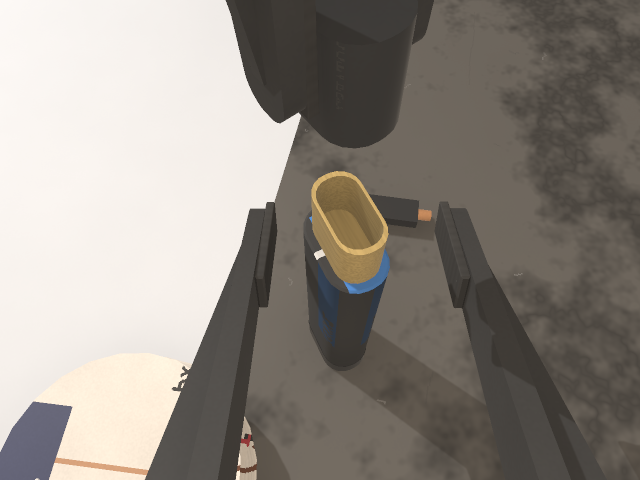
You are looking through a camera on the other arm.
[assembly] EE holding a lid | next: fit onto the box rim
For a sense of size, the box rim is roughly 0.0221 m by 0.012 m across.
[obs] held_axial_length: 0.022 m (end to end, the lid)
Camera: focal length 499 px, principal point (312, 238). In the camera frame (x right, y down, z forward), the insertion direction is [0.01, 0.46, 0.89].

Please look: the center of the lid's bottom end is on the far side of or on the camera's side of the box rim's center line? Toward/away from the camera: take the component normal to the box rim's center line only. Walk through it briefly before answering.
Bottom at (335, 95), box rim at (348, 211)
Gap along the axis ≈ 26.7 mm
Pushed straight on, it lands at (332, 179)
Its miss has a component of 30.9 px away from the camera
Scale that way ≈ 3.77 px/mm
Offset = 30.9 / 3.77 = 8.2 mm
Answer: Far side
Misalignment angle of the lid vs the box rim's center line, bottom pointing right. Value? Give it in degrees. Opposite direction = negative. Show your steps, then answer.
Bottom at (335, 95)
10 mm back along its center line: (336, 52)
If it were straight, that would be at (337, 52)
The difference has a component of 1.2 px left
At about 6.12 px/mm, that's 1.2 / 6.12 = 0.2 mm
Its top leans asin(0.2 / 10) = 1° that way, so its bottom points right
Answer: 1
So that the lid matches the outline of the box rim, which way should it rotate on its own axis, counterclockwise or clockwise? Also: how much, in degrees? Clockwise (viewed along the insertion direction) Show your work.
Across its bottom, its midline runs from (301, 116) to (368, 75)
Matched to the box rim, that would run from (297, 110) to (373, 81)
So it's rolled about 11° counterclockwise
Answer: Clockwise, 11°
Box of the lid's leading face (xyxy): [276, 48, 398, 148]
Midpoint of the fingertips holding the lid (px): (337, 73)
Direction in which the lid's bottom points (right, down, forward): [0.04, 0.45, 0.89]
